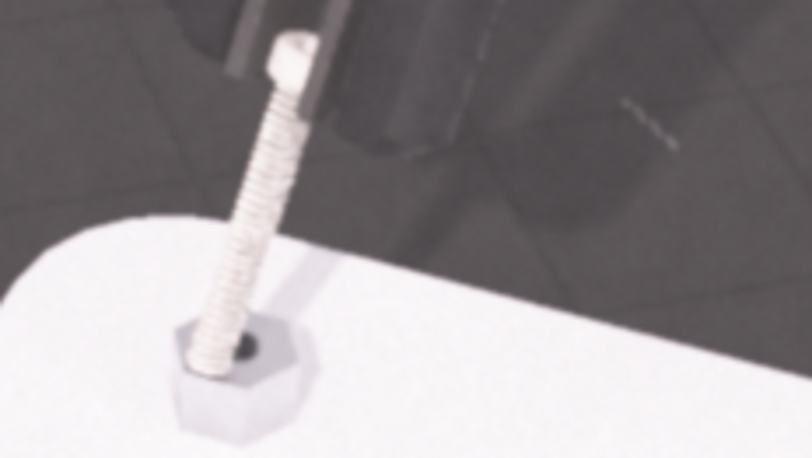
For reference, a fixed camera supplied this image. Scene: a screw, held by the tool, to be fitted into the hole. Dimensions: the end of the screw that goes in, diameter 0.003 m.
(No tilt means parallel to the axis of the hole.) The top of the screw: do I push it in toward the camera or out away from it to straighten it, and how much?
In toward the camera, 15 degrees
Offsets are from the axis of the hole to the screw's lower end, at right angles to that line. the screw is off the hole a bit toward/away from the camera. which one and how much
toward, 2.8 mm
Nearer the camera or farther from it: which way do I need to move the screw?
Farther from it.
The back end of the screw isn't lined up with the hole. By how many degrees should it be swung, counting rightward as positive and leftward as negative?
-14°
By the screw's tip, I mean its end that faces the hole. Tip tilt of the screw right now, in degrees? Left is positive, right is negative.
+14°
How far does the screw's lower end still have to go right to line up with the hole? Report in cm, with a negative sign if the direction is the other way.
0.18
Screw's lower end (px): (207, 364)
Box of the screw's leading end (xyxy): [186, 353, 227, 375]
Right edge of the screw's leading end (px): (228, 370)
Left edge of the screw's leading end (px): (186, 358)
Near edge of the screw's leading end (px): (208, 374)
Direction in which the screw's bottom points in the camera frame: [-0.28, 0.85, 0.44]
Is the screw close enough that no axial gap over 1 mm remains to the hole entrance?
Yes
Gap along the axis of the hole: 0.06 cm
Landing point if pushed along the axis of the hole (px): (207, 371)
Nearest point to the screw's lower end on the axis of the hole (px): (236, 339)
